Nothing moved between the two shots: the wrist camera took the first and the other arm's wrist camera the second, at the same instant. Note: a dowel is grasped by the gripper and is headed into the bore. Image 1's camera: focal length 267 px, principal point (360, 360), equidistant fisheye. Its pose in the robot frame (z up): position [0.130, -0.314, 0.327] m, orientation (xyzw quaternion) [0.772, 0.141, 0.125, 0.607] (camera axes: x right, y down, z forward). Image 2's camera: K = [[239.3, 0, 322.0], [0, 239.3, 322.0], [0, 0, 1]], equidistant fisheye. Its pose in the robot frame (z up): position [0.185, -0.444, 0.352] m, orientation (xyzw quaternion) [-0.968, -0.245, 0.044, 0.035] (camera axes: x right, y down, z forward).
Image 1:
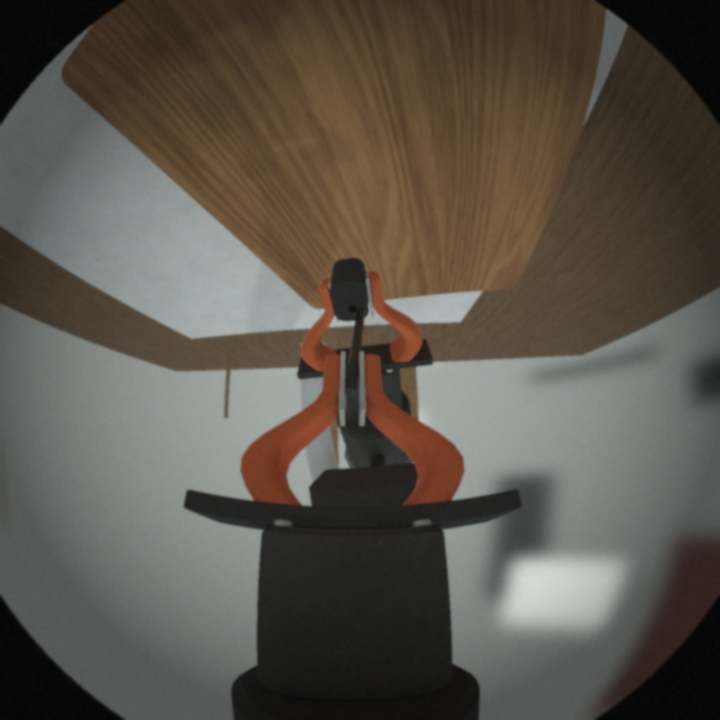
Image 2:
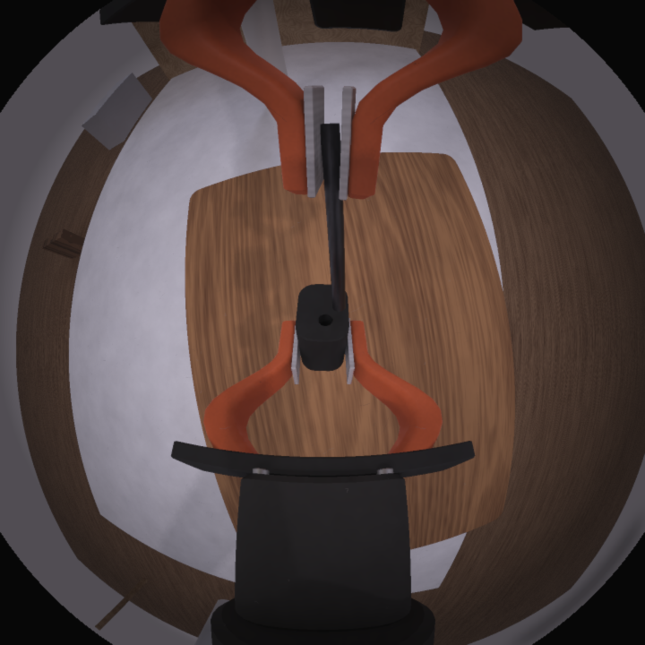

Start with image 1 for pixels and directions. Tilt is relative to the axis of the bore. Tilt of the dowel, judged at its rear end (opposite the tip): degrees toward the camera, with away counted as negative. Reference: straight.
8°

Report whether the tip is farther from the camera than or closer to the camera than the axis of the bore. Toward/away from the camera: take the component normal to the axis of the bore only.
closer

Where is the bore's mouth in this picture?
(352, 309)

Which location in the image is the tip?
(361, 311)

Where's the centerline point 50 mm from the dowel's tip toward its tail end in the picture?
(351, 377)

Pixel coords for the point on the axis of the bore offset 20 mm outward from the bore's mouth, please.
(352, 334)

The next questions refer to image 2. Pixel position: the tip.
(338, 306)

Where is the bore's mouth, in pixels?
(325, 319)

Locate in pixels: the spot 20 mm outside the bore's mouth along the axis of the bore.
(325, 281)

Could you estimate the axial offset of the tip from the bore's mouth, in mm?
5.2 mm

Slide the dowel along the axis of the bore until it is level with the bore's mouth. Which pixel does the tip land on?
(338, 315)

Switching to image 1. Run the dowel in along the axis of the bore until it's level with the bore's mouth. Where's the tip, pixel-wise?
(360, 305)

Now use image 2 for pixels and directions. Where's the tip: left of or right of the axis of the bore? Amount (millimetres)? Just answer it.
right, 4.5 mm

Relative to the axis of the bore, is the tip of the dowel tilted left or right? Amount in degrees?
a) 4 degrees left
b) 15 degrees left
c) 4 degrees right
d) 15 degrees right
c
